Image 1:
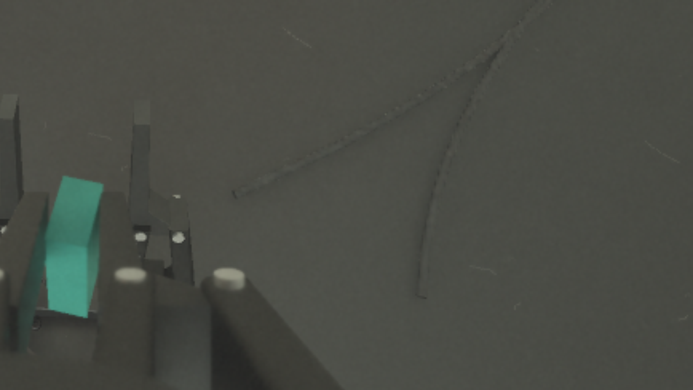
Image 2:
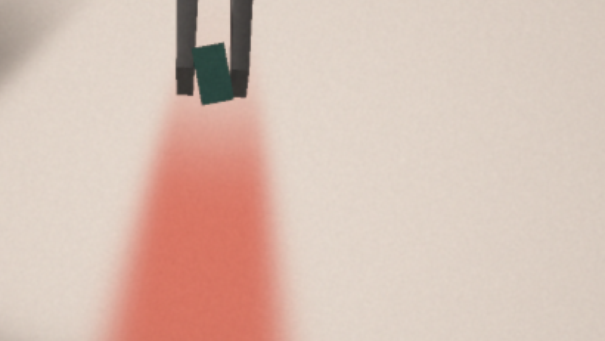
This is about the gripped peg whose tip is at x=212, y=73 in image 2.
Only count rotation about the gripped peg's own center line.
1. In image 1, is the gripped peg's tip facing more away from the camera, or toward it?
away
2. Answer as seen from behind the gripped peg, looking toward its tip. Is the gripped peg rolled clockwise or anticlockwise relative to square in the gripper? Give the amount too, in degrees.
clockwise, 12.5°
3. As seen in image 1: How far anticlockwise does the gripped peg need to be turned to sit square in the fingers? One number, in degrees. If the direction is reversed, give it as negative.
12.5
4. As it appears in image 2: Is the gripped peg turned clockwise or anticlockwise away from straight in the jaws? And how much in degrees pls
anticlockwise, 12.5°
